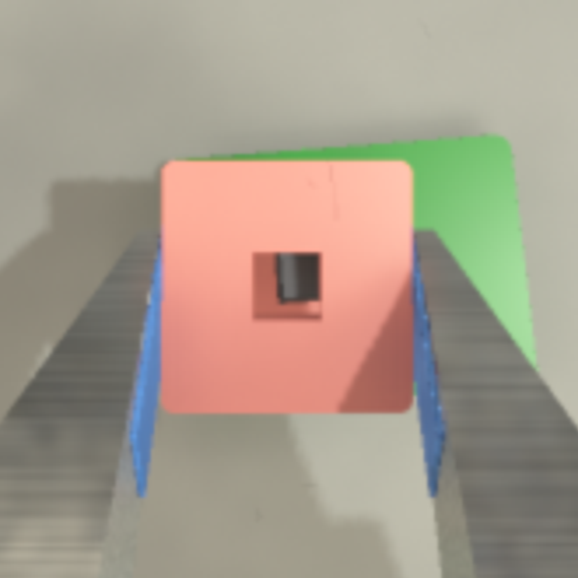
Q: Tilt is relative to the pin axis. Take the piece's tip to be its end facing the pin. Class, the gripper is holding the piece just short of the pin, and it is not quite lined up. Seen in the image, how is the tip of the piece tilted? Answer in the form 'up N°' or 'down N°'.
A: up 7°
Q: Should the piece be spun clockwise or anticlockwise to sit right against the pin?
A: anticlockwise
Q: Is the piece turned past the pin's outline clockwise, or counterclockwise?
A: clockwise
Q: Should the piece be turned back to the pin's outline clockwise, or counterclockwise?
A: counterclockwise
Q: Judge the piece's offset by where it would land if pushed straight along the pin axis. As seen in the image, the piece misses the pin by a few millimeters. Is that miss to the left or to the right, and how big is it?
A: To the left, 2.2 mm
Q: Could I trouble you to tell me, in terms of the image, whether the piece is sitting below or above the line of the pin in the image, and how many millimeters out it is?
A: Below, 1.0 mm
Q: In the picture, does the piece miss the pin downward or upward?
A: It misses downward in the picture.
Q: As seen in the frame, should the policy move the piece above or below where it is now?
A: Above
